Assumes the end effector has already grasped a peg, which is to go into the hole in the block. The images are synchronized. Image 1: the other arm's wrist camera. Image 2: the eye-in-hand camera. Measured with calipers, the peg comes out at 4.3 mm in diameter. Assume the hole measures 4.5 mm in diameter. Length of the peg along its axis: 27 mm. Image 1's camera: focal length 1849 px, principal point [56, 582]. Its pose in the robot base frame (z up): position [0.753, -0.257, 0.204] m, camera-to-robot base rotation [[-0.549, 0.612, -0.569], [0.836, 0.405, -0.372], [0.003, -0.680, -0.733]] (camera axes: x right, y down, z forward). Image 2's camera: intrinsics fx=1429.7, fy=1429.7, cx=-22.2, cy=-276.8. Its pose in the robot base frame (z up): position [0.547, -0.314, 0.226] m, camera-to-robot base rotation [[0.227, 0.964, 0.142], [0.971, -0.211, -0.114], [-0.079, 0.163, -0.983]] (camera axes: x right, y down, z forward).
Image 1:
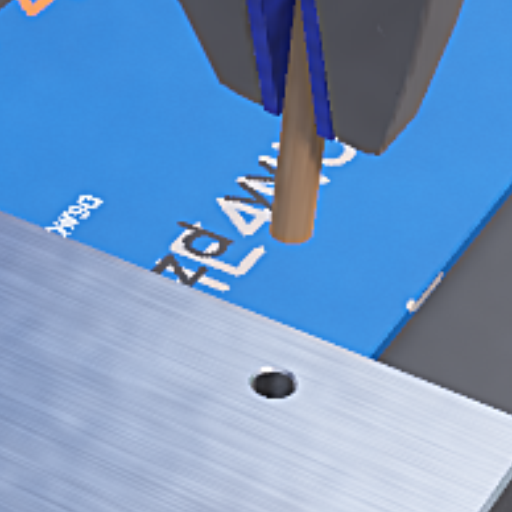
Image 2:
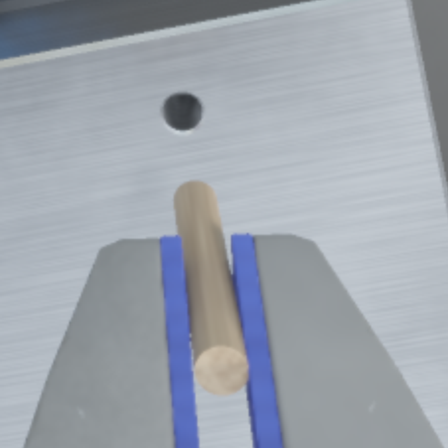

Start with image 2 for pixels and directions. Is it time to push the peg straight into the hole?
Yes. It's lined up and straight, so guide it straight in.
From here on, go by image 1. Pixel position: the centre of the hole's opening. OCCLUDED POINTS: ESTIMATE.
[273, 382]
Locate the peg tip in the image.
[291, 231]
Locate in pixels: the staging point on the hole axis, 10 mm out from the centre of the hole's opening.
[282, 308]
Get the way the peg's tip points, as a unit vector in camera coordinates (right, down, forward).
[-0.01, 0.68, 0.74]
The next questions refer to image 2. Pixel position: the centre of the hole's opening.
[182, 113]
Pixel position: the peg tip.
[195, 200]
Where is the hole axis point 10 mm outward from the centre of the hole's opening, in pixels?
[188, 154]
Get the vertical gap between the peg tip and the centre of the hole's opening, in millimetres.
19.6
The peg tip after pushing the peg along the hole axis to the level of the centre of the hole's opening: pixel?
[182, 114]
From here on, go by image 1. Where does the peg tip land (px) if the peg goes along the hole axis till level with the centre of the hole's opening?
[273, 383]
